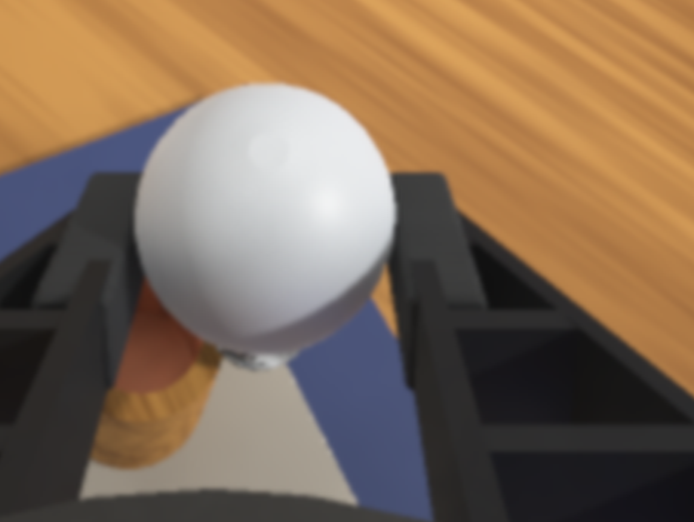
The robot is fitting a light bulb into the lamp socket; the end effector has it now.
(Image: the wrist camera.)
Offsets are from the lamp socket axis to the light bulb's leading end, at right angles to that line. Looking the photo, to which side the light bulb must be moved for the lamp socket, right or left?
Left

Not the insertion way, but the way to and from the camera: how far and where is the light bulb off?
6 mm too far from the camera

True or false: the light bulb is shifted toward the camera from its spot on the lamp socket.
False

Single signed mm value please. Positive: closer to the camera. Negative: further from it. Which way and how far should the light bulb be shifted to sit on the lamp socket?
6

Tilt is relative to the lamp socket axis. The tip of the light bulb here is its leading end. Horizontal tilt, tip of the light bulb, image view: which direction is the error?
Right

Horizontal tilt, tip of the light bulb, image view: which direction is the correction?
Left

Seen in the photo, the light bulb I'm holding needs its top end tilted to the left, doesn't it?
No

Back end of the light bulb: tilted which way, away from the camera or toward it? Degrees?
Toward the camera, 3°

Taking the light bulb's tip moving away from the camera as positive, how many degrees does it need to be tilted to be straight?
-3°

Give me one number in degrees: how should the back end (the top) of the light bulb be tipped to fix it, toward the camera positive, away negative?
-3°
